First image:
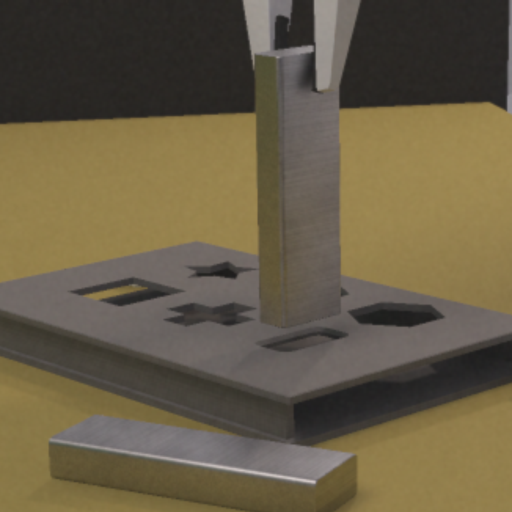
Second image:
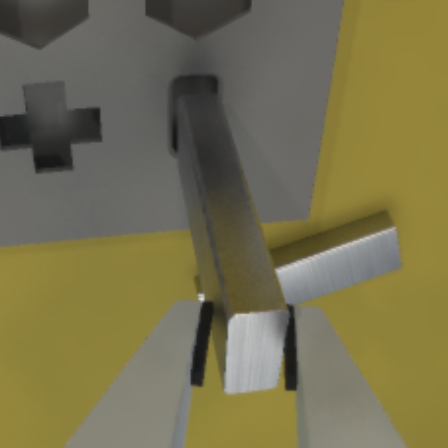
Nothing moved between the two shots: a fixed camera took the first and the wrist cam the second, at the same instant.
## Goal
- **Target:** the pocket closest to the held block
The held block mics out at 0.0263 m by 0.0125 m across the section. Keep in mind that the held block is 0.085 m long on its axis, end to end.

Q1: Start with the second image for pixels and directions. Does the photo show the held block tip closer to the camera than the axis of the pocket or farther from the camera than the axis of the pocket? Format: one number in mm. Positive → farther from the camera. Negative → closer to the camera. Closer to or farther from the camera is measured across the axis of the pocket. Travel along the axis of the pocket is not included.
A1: 0.6

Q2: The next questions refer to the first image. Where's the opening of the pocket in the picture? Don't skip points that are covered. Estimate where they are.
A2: (302, 339)

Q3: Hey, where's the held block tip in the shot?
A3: (300, 317)

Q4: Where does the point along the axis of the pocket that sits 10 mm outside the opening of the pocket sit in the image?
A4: (302, 309)

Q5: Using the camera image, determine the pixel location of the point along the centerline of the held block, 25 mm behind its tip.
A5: (299, 241)

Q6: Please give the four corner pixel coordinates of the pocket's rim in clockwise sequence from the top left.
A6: (255, 343), (318, 327), (348, 334), (285, 351)

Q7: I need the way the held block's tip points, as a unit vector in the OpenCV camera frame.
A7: [0.02, 0.95, 0.32]

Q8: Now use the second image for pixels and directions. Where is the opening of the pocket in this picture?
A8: (195, 117)

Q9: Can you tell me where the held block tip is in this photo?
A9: (198, 132)

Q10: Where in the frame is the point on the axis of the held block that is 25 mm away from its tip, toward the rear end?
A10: (210, 181)

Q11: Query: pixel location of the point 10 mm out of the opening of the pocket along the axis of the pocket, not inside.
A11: (199, 135)

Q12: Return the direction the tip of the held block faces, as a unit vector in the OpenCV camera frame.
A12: [-0.22, -0.70, 0.68]

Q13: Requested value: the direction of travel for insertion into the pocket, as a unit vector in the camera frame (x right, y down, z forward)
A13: [-0.23, -0.70, 0.68]

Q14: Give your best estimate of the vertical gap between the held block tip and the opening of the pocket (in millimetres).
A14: 7.3

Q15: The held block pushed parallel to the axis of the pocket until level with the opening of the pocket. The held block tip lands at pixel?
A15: (194, 119)

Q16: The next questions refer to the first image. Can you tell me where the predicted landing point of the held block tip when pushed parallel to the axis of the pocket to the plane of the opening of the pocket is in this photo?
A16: (301, 339)

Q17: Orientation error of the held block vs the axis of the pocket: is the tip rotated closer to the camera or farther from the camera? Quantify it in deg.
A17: 0.1° closer
